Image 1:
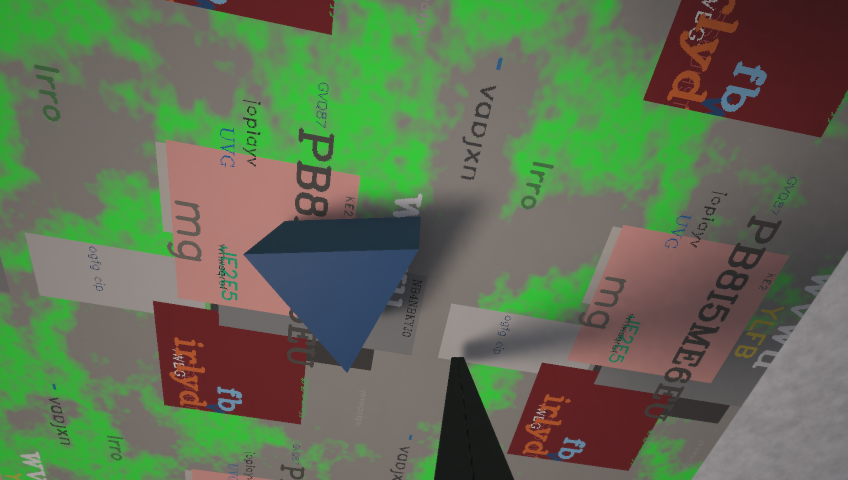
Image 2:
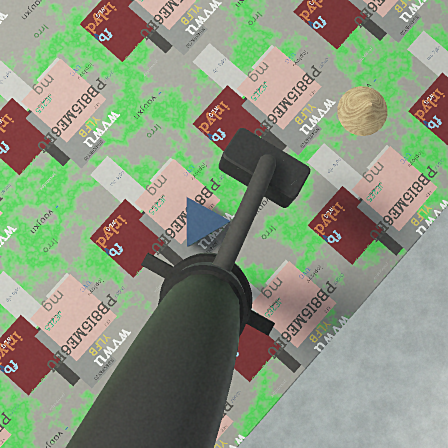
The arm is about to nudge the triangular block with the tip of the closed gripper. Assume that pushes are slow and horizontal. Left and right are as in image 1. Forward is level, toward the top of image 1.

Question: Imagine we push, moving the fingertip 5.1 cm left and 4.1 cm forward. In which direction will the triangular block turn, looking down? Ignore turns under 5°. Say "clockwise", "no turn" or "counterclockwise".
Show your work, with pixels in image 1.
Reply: The push goes from [457, 364] to [334, 283].
In image 1, it goes mostly left.
The center of mass is at [347, 273]. Projected to the push's height, it's at [353, 261].
The push's line passes below the center of mass.
Pushing left, below the center of mass, turns it clockwise.
Answer: clockwise

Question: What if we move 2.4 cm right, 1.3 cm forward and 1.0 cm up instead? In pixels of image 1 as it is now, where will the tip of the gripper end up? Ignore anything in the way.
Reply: [519, 356]

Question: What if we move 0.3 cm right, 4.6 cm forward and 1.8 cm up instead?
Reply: [474, 293]
